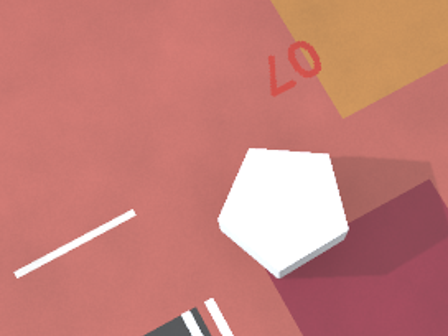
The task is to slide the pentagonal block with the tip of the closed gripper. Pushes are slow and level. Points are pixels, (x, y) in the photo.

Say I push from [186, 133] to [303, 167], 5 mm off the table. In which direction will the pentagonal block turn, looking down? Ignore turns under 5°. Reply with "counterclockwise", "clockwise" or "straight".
clockwise
